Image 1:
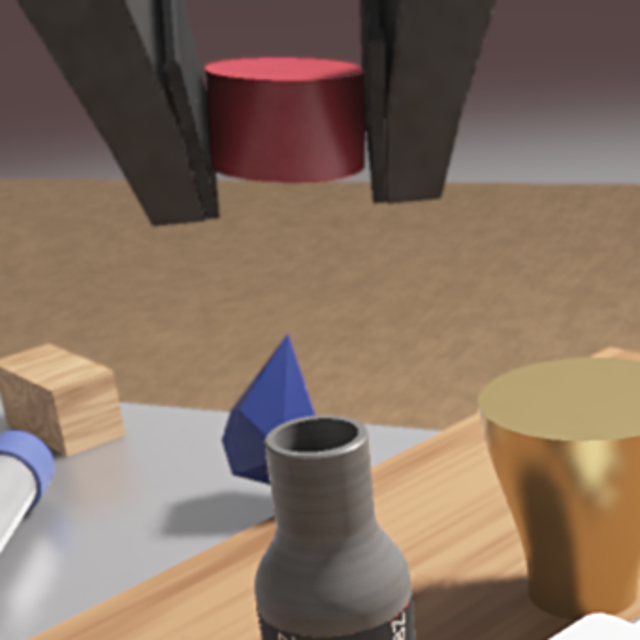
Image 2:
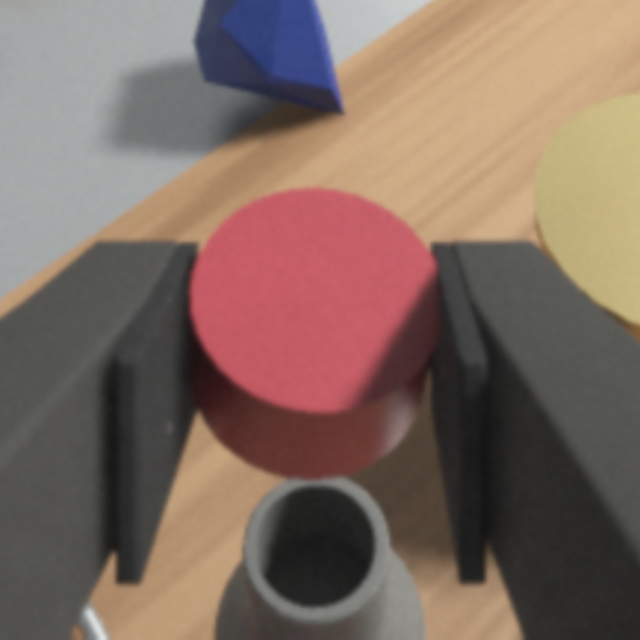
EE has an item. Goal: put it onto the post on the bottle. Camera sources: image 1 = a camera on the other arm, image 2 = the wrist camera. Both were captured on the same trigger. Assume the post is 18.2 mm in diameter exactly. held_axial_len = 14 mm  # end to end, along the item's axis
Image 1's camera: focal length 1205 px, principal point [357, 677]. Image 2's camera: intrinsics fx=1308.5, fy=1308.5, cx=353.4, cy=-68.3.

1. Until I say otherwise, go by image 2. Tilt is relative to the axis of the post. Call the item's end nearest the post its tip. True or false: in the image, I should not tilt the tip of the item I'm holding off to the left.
True
